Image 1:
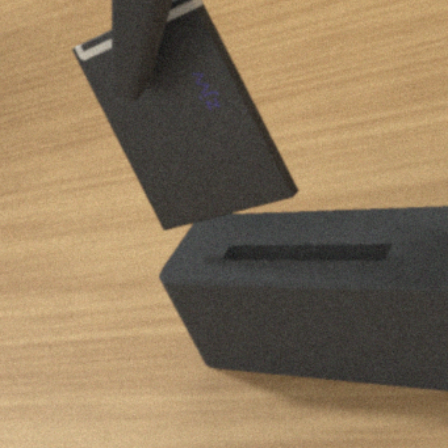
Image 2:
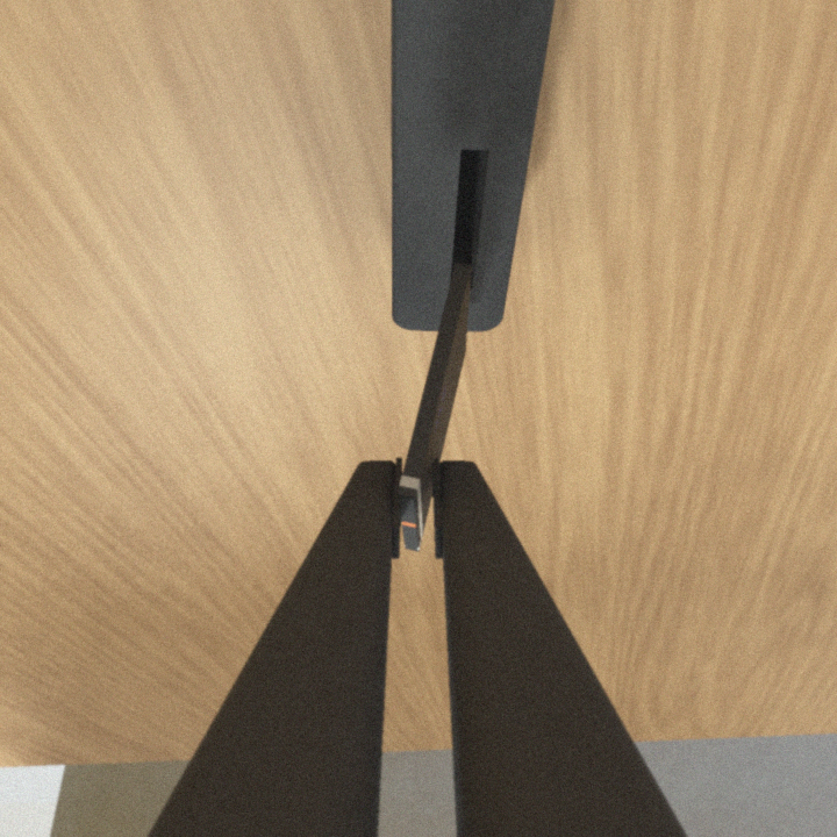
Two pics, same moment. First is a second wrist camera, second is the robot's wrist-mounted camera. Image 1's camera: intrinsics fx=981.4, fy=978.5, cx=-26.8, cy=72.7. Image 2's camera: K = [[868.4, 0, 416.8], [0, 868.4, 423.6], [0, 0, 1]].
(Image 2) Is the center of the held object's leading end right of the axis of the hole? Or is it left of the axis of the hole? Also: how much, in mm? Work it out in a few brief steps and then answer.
Leading end at (461, 310), hole at (467, 225)
Gap along the axis ≈ 7.1 mm
Pushed straight in, it lands at (459, 272)
Its miss has a component of 9.7 px left
Scale that way ≈ 7.16 px/mm
Offset = 9.7 / 7.16 = 1.4 mm
Answer: 1.4 mm left
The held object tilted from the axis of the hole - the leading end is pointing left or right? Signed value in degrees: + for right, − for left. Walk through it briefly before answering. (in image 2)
Leading end at (461, 310)
30 mm back along its center line: (412, 511)
If it were straight, that would be at (468, 500)
The difference has a component of 57.5 px left
At about 8.07 px/mm, that's 57.5 / 8.07 = 7.1 mm
Its back end leans asin(7.1 / 30) = 14° that way, so its leading end points right
Answer: +14
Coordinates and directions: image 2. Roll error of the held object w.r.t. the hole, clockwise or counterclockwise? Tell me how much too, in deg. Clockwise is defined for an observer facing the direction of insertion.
1° counterclockwise
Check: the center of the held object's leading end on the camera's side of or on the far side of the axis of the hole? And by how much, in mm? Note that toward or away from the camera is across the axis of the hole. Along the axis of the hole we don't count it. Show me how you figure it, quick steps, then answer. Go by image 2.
Image 2: leading end at (461, 310), hole at (467, 225)
Image 1: leading end at (228, 212), hole at (301, 252)
Let g be the gap along the axis, d the offset away from image 2's camera, and s the offset to the right in image 2
s ≈ -1.4 mm
In image 2 it looks 11.5 mm out along the axis: 0.69 g + 0.72 d + 0.01 s = 11.5
In image 1 it looks -7.1 mm across the axis (right is positive): -0.86 d - 0.51 s = -7.1
Solving: g = 7.2 mm, d = 9.1 mm
Answer: 9.1 mm to the far side
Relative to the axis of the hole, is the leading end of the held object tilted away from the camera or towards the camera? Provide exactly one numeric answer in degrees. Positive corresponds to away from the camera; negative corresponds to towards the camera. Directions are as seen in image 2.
-10
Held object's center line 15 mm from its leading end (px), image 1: (182, 122)
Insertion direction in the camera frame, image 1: [0.47, 0.84, 0.28]
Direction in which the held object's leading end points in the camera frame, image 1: [0.45, 0.89, -0.01]
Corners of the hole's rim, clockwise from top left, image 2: (460, 149), (489, 150), (473, 289), (449, 289)
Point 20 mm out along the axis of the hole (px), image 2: (472, 341)
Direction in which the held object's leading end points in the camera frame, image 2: [0.22, -0.90, 0.37]
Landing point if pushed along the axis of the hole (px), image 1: (246, 250)
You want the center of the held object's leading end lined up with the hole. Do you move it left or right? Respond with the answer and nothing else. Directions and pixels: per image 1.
Right
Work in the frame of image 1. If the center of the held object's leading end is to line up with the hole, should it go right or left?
Right
